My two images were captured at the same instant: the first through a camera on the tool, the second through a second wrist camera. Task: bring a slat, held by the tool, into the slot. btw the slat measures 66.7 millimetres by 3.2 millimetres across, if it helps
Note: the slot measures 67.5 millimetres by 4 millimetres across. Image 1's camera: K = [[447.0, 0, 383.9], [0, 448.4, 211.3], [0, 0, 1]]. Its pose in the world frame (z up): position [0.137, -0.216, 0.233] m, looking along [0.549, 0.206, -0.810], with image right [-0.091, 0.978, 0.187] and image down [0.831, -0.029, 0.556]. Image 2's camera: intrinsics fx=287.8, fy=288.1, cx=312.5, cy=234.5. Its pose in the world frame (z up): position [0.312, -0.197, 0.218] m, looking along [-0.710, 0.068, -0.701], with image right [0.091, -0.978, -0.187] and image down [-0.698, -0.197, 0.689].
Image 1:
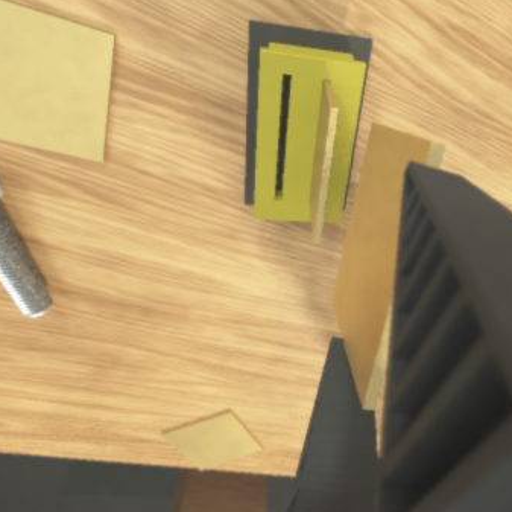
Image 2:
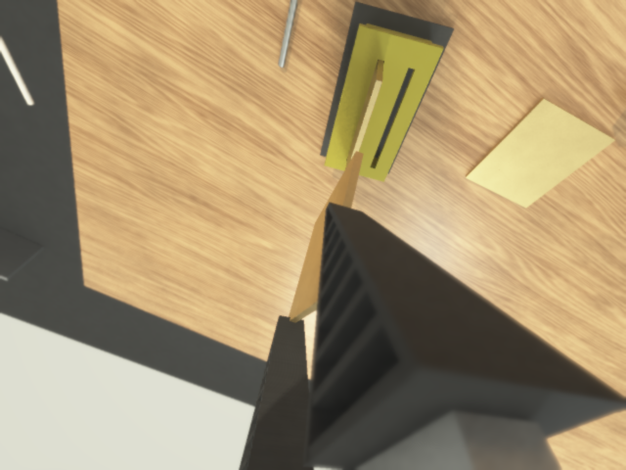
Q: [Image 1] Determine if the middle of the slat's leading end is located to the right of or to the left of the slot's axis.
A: Right

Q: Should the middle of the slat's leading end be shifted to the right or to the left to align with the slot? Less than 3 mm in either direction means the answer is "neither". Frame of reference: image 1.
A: Left

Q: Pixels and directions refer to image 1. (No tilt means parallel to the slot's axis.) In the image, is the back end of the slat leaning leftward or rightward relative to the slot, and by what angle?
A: Rightward, 4°

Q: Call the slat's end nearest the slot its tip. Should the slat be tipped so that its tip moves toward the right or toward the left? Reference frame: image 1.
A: Its tip should move toward the right.

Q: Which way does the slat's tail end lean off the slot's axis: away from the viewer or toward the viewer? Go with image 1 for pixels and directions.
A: Toward

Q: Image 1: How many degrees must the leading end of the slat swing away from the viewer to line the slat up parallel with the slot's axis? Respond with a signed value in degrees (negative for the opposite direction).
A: -18

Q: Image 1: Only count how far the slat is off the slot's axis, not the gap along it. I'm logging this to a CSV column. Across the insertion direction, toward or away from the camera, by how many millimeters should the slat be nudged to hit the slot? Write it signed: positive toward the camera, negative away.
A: -4.6

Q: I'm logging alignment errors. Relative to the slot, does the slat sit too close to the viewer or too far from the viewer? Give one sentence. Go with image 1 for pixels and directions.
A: It sits too close to the viewer.

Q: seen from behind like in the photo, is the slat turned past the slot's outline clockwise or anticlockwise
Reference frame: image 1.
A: clockwise

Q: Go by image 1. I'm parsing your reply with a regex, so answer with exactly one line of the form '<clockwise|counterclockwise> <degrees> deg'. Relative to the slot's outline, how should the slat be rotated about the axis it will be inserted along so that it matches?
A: counterclockwise 7 deg
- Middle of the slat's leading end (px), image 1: (354, 215)
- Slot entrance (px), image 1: (282, 142)
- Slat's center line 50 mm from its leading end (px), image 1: (390, 269)
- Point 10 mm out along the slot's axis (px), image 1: (282, 151)
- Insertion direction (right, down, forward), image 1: [-0.19, -0.56, 0.81]
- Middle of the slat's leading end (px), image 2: (334, 195)
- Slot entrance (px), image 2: (389, 124)
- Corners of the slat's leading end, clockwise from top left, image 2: (356, 150), (363, 153), (320, 224), (315, 222)
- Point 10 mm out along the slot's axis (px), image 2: (389, 131)
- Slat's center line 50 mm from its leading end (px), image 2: (309, 291)
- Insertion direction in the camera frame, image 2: [0.19, -0.69, 0.70]
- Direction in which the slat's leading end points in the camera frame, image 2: [0.24, -0.87, 0.43]
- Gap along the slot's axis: 75.9 mm
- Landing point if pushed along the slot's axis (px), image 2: (349, 128)
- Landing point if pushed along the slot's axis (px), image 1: (334, 129)
